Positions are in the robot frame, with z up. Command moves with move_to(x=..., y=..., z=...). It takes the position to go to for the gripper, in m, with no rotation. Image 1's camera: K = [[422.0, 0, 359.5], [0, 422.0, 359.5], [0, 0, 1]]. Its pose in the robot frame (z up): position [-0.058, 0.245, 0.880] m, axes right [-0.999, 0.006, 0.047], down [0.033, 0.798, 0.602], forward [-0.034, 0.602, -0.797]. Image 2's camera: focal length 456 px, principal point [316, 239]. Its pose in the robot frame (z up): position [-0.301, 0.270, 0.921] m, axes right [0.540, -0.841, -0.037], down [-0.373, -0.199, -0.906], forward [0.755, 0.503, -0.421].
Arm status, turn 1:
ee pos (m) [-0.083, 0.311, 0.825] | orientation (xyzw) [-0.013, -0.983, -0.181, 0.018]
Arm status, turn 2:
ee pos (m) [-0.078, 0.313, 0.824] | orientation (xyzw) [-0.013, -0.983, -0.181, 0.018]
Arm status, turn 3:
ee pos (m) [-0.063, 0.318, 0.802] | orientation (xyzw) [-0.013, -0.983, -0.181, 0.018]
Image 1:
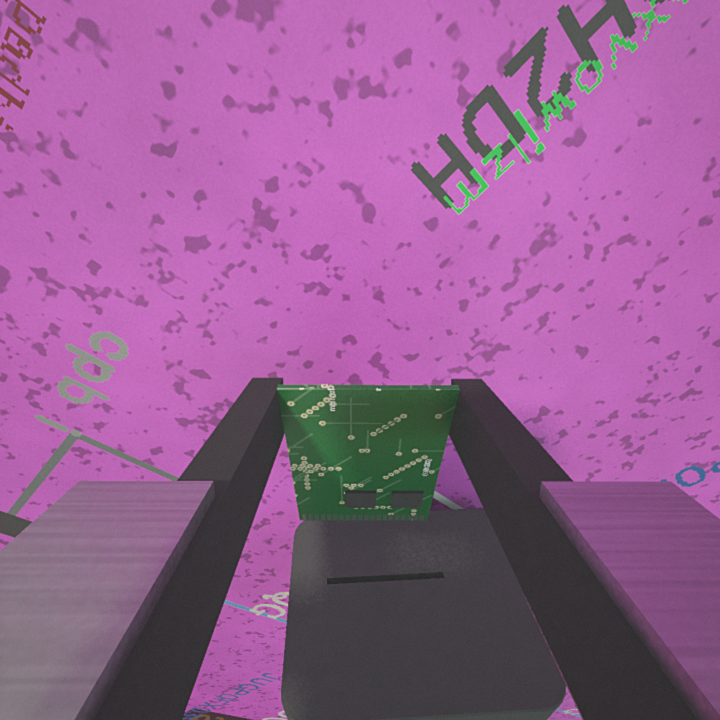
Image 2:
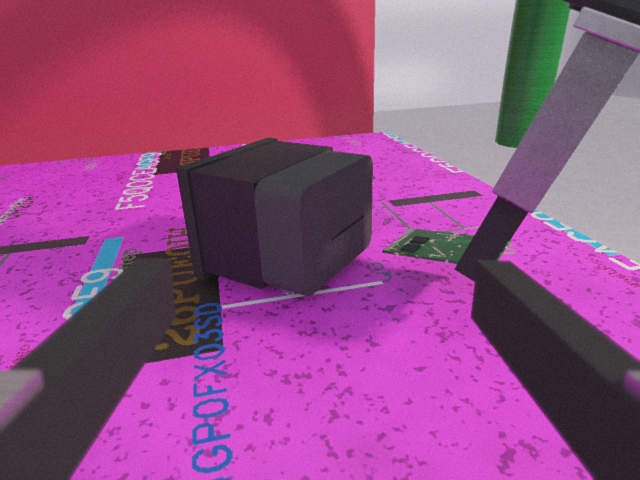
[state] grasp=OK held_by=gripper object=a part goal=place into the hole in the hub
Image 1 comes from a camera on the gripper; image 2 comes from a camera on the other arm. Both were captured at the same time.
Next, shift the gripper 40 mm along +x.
move_to(x=-0.023, y=0.318, z=0.802)

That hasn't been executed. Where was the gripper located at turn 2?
[-0.078, 0.313, 0.824]

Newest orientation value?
[-0.013, -0.983, -0.181, 0.018]

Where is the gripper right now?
[-0.063, 0.318, 0.802]
